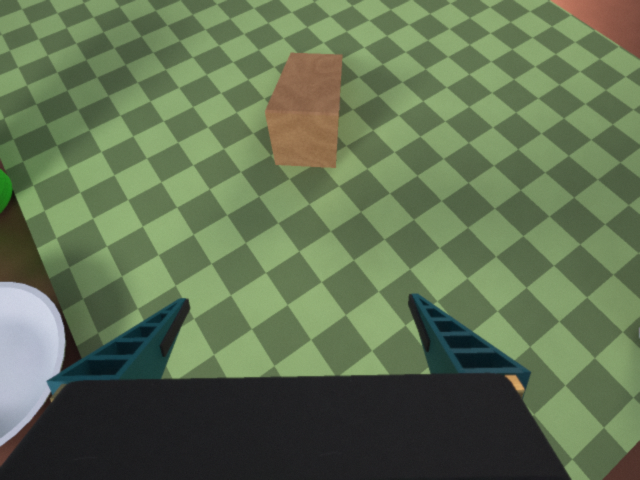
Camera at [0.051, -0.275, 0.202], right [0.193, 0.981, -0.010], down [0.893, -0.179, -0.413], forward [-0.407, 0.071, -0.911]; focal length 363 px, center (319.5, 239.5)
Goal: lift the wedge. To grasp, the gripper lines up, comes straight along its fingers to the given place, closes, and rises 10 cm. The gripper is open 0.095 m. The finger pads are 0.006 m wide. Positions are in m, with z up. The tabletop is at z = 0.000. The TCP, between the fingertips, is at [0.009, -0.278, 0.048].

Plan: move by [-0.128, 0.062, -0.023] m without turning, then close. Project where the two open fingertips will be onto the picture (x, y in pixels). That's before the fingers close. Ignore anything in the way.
[288, 103] and [435, 100]

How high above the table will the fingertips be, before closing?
0.025 m

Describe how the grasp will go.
A finger hits the wedge on the way in.
